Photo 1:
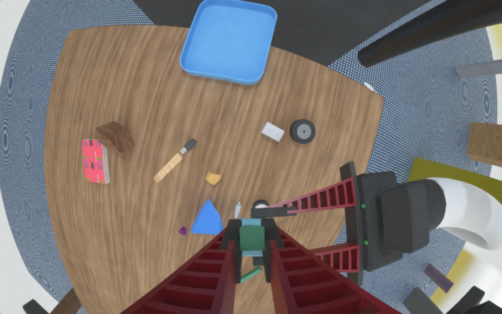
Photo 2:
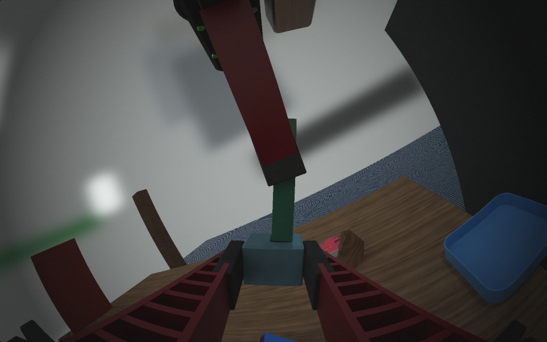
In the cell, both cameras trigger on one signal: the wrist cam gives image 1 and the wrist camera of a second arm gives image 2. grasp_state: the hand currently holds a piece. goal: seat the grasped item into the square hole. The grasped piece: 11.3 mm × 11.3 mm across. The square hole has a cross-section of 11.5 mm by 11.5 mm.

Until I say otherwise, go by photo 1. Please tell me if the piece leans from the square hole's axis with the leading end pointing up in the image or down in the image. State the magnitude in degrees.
down, 2°
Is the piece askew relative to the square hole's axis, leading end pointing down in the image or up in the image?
down
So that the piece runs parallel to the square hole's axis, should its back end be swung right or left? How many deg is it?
left, 1°
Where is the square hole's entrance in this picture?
[251, 232]
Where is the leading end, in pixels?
[251, 232]
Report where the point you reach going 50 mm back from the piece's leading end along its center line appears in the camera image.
[251, 236]
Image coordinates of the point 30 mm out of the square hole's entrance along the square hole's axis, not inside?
[251, 236]
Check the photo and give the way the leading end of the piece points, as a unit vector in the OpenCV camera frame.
[-0.01, 0.36, 0.93]
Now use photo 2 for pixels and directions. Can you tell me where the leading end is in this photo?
[281, 237]
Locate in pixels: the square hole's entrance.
[281, 238]
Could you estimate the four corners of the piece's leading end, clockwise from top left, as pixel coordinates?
[271, 234], [290, 234], [292, 241], [271, 240]
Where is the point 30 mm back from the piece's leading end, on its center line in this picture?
[283, 185]
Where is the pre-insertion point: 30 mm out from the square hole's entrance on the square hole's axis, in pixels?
[281, 185]
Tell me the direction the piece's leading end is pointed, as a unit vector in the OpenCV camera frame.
[-0.03, 1.00, 0.00]
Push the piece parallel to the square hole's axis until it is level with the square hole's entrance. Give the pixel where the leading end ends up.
[281, 238]
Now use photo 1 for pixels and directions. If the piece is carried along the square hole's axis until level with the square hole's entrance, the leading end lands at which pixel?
[251, 232]
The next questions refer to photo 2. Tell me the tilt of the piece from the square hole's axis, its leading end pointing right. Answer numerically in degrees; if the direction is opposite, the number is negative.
-2
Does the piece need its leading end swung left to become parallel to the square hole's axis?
no
